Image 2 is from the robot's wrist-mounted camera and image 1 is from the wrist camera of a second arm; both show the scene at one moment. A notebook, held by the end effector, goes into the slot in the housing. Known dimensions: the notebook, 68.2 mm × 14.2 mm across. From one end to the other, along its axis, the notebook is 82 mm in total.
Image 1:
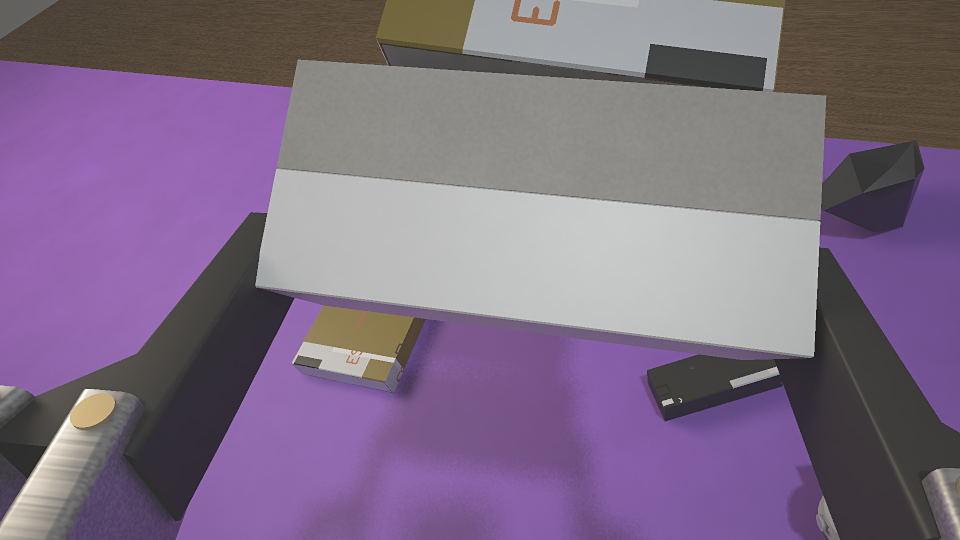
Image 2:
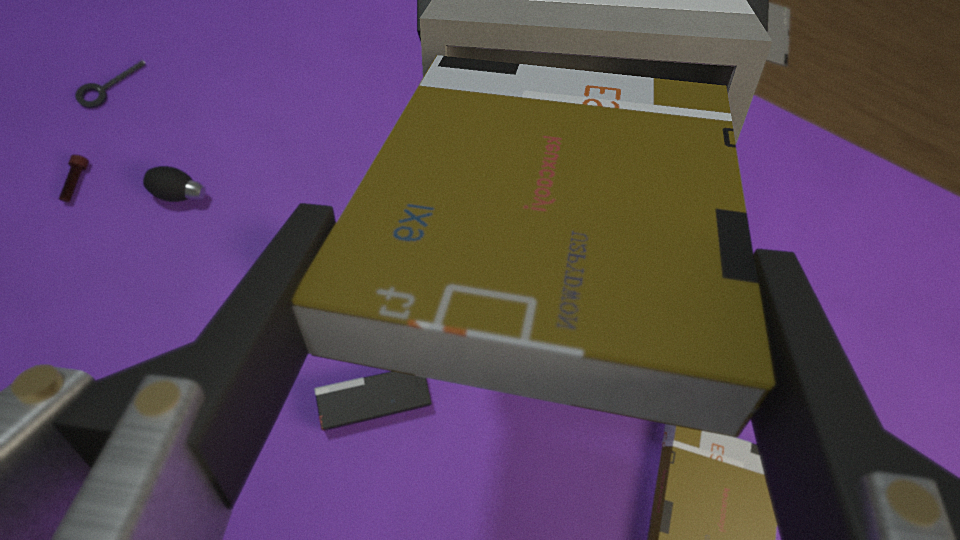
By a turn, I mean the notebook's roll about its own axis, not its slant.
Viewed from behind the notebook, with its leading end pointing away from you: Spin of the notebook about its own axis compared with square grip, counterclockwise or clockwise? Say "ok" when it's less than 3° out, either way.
ok
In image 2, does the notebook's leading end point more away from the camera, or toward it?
Away
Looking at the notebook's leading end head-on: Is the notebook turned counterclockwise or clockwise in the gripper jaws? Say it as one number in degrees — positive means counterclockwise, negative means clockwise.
0
